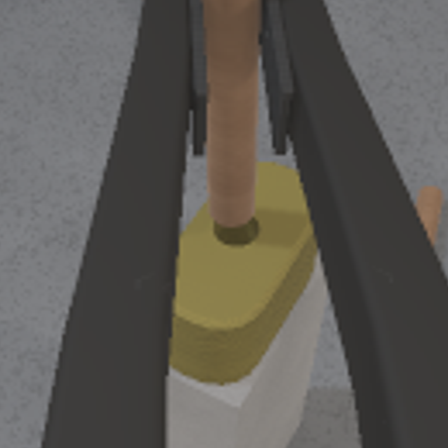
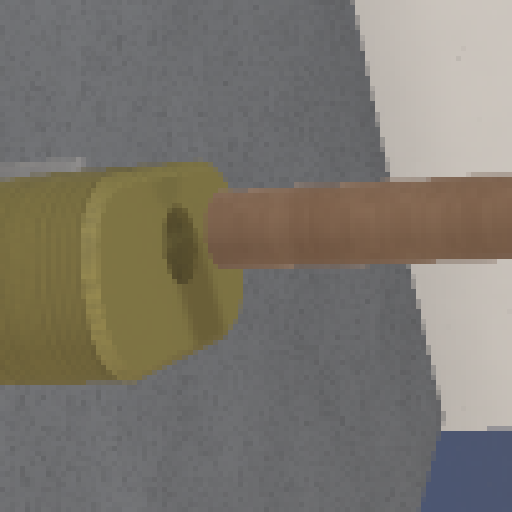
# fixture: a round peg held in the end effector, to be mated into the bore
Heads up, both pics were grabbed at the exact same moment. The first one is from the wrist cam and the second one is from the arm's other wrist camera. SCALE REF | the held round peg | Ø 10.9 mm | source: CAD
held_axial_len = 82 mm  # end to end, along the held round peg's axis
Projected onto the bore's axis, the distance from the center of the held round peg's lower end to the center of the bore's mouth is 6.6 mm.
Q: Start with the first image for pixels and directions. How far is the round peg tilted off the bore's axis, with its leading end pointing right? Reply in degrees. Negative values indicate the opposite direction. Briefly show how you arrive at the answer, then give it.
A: Leading end at (231,207)
50 mm back along its center line: (230,65)
If it were straight, that would be at (239,46)
The difference has a component of 7.6 px left
At about 5.12 px/mm, that's 7.6 / 5.12 = 1.5 mm
Its back end leans asin(1.5 / 50) = 2° that way, so its leading end points right
Answer: 2
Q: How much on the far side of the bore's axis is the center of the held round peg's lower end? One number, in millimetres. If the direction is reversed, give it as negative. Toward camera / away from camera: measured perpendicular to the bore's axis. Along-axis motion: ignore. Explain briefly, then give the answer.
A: The first image: leading end at (231,207), bore at (236,228)
The second image: leading end at (223,229), bore at (180,244)
Let g be the gap along the axis, d the offset away from the first image's camera, and s the offset to the right in the first image
s ≈ -1.4 mm
In the first image it looks 4.8 mm out along the axis: 0.62 g + 0.79 d = 4.8
In the second image it looks 6.1 mm out along the axis: 0.91 g + 0.35 d + 0.21 s = 6.1
Solving: g = 6.7 mm, d = 0.8 mm
Answer: 0.8
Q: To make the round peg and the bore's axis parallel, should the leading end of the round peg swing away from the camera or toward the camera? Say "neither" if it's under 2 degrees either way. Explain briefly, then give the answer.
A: Leading end at (231,207)
50 mm back along its center line: (230,65)
If it were straight, that would be at (239,46)
The difference has a component of 17.9 px toward the camera
At about 3.41 px/mm, that's 17.9 / 3.41 = 5.2 mm
Its back end leans asin(5.2 / 50) = 6° that way, so its leading end points away from the camera
Answer: Toward
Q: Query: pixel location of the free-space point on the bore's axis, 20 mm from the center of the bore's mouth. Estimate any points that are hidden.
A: (239,173)
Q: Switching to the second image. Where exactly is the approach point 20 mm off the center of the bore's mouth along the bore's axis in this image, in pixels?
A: (315,235)
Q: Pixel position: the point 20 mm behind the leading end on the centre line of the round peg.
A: (356,224)
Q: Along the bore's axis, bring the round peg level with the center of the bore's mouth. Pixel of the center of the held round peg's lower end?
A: (180,232)
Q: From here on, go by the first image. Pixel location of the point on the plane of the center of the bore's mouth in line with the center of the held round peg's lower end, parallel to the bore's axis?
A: (230,224)
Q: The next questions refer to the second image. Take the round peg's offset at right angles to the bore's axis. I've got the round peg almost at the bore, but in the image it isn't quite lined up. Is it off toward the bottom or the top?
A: top
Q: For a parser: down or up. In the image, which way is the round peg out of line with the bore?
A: up
